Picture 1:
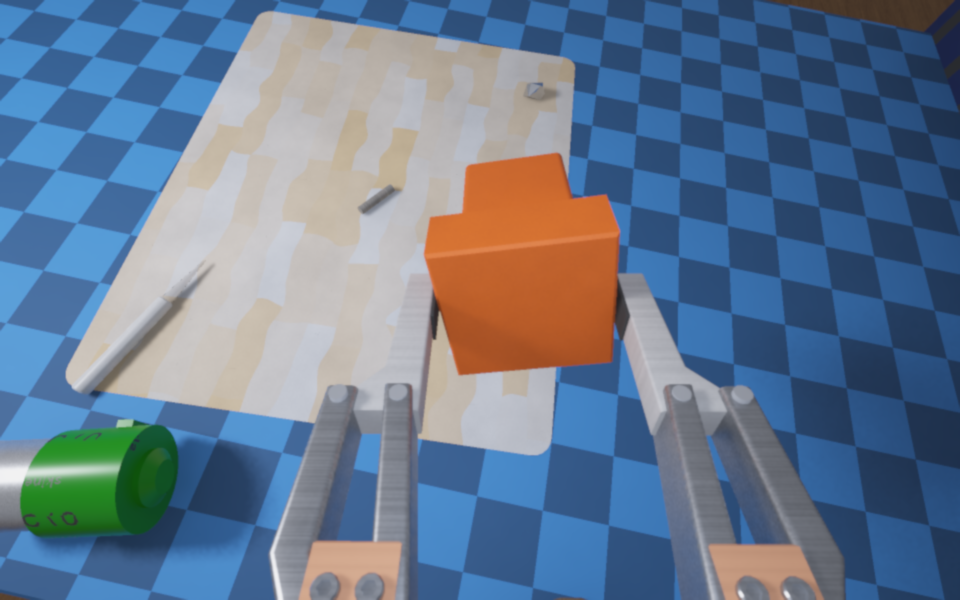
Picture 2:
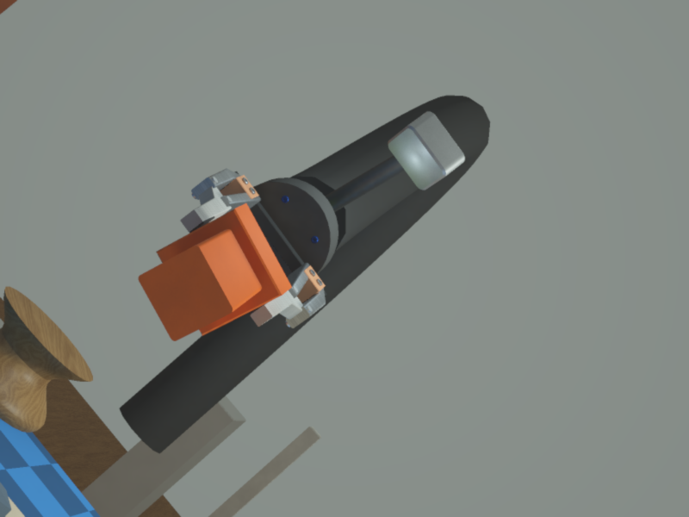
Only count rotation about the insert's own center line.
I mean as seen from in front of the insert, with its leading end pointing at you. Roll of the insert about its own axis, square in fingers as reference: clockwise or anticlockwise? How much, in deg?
Clockwise, 8 degrees
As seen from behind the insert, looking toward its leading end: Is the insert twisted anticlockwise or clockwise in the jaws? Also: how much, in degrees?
Anticlockwise, 8 degrees
